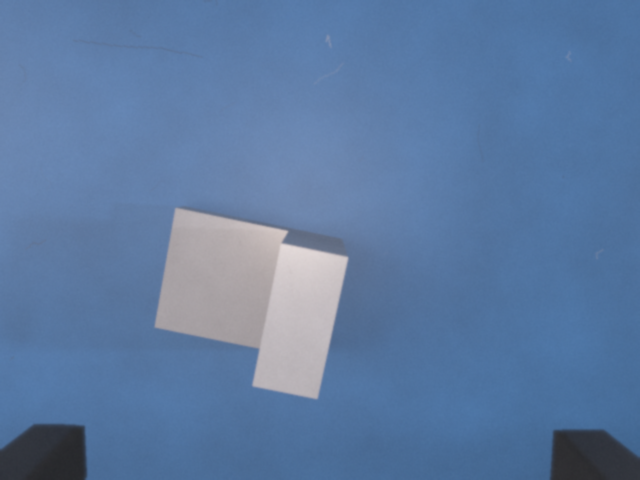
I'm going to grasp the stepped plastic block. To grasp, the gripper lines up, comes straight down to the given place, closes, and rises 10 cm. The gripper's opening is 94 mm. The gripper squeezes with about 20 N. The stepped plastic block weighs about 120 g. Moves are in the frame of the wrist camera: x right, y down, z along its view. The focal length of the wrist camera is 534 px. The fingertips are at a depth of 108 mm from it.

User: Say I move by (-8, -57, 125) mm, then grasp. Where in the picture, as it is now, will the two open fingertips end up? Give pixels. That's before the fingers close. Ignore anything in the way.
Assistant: (194, 208) and (409, 210)

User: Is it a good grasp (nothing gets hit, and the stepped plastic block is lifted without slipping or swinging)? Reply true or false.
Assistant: false

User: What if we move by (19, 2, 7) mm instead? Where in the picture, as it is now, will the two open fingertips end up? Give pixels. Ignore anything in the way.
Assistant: (188, 447) and (624, 451)

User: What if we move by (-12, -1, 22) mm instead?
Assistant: (75, 411) and (460, 414)

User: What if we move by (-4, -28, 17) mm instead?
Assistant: (102, 304) and (503, 308)

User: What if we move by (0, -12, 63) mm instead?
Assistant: (171, 334) and (464, 337)
